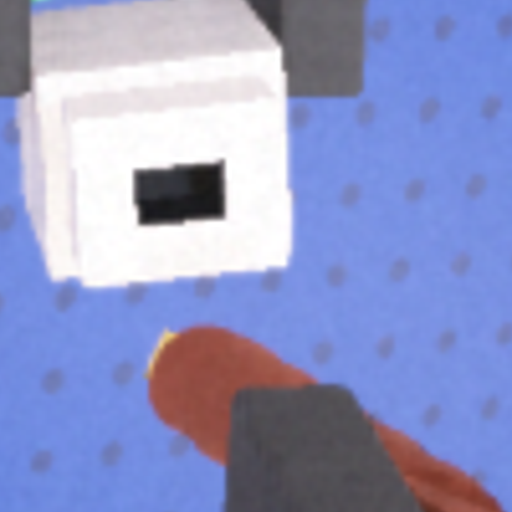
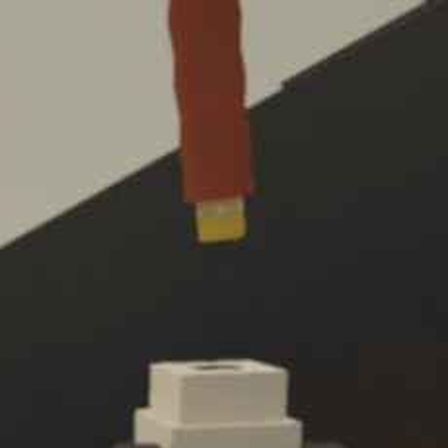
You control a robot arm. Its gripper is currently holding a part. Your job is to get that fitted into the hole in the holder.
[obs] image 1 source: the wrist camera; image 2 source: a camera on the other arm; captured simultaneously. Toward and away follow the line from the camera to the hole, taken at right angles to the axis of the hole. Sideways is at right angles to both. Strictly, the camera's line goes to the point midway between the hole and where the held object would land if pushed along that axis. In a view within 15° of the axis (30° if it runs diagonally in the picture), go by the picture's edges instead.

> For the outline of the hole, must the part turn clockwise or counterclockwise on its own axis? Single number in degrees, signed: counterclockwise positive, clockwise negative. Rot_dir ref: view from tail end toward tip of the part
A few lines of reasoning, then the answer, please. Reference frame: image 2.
Across its tip, its midline runs from (201, 239) to (242, 235)
Matched to the hole, that would run from (202, 241) to (241, 233)
So it's rolled about 31° clockwise
Answer: 31
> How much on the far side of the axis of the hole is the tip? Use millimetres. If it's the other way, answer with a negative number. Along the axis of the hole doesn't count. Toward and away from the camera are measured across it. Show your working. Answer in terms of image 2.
Image 2: tip at (222, 237), hole at (216, 367)
Image 1: tip at (189, 367), hole at (180, 194)
Let g be the gap along the axis, d the offset away from image 2's camera, and s the offset to the right in image 2
s ≈ 0.1 mm
In image 2 it looks 17.2 mm out along the axis: 0.99 g + 0.12 d = 17.2
In image 1 it looks -4.5 mm across the axis (right is positive): -0.7 d - 0.71 s = -4.5
Solving: g = 16.6 mm, d = 6.3 mm
Answer: 6.3
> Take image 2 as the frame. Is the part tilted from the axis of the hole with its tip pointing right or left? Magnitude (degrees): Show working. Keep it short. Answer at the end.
Tip at (222, 237)
20 mm back along its center line: (209, 79)
If it were straight, that would be at (228, 78)
The difference has a component of 18.4 px left
At about 8.13 px/mm, that's 18.4 / 8.13 = 2.3 mm
Its tail end leans asin(2.3 / 20) = 7° that way, so its tip points right
Answer: right, 7°
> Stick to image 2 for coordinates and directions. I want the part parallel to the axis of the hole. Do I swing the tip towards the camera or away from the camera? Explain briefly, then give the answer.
If it were straight, the part would be seen about 90° from end-on
It's seen about 80° from end-on
Its tail end leans 90 - 80 = 10° towards the camera, so its tip points away from the camera
Answer: towards
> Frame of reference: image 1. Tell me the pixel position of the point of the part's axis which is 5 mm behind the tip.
(216, 386)
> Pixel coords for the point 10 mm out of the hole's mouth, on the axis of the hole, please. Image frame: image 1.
(205, 241)
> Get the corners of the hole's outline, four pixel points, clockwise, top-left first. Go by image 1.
(135, 171), (222, 162), (225, 216), (138, 226)
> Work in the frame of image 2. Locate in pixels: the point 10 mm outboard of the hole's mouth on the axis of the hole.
(219, 289)
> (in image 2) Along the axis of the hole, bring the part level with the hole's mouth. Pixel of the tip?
(217, 361)
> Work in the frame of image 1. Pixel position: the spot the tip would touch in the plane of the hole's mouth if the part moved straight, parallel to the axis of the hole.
(149, 280)
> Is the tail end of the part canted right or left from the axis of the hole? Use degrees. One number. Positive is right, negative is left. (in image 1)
11
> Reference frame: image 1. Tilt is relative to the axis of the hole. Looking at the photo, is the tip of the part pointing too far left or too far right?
It's pointing too far left.
